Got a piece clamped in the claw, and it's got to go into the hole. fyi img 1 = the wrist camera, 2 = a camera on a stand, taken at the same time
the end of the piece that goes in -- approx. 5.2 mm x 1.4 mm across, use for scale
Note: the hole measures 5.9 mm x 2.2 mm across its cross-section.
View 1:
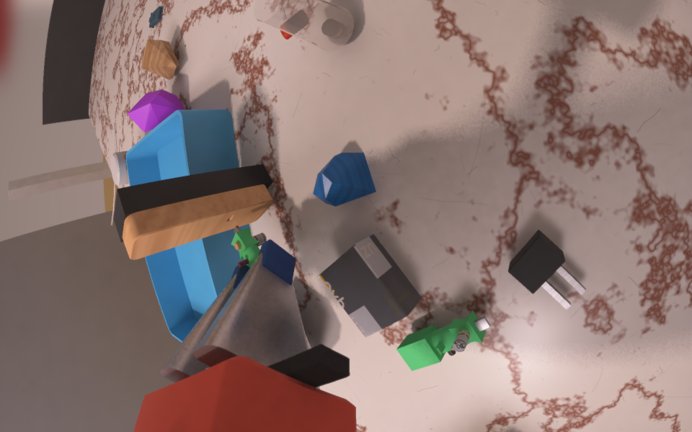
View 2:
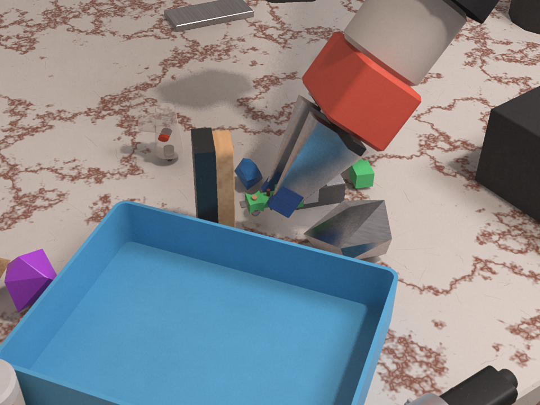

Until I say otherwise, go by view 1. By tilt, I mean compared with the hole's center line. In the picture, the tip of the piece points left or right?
left

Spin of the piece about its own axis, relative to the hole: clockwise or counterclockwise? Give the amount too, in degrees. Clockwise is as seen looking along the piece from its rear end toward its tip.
Hard to tell from this view: probably between 5.0° clockwise and 25.0° counterclockwise. A closer look or another angle would help.

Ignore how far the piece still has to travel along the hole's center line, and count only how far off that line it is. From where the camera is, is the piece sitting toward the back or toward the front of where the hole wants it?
back

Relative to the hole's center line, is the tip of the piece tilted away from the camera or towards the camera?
away

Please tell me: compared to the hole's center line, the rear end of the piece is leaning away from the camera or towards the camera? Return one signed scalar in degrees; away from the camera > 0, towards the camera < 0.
-6.8

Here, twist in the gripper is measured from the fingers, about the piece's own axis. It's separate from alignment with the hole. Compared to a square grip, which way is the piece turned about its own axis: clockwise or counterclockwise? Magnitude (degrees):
Unclear from this view: somewhere between 2.0° clockwise and 29.0° counterclockwise. A closer look or another angle would help.
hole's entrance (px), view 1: [230, 218]
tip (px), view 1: [235, 228]
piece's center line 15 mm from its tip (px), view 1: [250, 252]
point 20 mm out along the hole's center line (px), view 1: [248, 253]
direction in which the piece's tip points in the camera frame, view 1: [-0.60, -0.77, 0.22]
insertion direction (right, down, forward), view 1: [-0.53, -0.84, 0.14]
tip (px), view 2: [240, 204]
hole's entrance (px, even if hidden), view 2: [232, 201]
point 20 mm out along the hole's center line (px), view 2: [262, 198]
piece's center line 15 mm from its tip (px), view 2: [262, 200]
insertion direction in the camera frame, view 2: [-0.99, 0.09, -0.13]
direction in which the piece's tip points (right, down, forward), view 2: [-0.96, 0.18, -0.23]
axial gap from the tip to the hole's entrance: 5 mm
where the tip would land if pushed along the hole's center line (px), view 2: [232, 205]
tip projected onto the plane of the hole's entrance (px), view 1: [231, 219]

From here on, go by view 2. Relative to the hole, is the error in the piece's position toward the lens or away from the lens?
Toward the lens
